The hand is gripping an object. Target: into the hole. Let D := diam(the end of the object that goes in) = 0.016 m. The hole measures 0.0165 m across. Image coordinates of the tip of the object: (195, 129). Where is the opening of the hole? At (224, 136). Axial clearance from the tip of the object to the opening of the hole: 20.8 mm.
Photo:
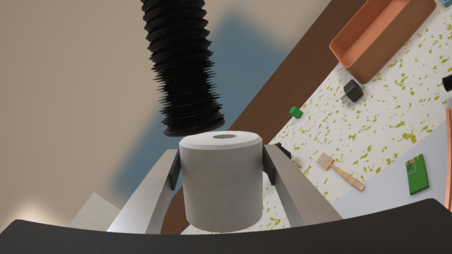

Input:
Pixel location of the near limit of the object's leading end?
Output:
(192, 135)
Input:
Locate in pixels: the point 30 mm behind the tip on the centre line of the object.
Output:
(174, 10)
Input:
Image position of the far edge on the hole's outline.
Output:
(224, 134)
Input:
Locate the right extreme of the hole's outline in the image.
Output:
(237, 135)
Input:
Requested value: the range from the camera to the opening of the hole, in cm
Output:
16.9 cm
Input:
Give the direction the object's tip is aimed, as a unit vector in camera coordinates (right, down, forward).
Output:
[0.17, 0.97, 0.17]
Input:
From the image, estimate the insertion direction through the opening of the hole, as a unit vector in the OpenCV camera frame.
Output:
[0.05, 0.99, 0.12]
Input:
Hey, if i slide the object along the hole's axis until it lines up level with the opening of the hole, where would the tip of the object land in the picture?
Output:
(200, 205)
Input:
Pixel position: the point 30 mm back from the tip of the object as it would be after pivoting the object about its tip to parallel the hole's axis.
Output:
(189, 10)
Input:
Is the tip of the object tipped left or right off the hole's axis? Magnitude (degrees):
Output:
Right, 7°
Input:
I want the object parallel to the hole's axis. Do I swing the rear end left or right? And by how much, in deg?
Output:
Right, 7°
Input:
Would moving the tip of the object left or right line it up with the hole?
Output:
Right
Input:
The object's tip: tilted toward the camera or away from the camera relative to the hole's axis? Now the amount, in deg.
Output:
Away, 2°
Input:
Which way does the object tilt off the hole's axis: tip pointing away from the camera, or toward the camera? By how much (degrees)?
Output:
Away, 2°
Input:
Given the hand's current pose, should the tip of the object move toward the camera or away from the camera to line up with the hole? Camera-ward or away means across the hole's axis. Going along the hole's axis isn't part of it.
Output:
Away
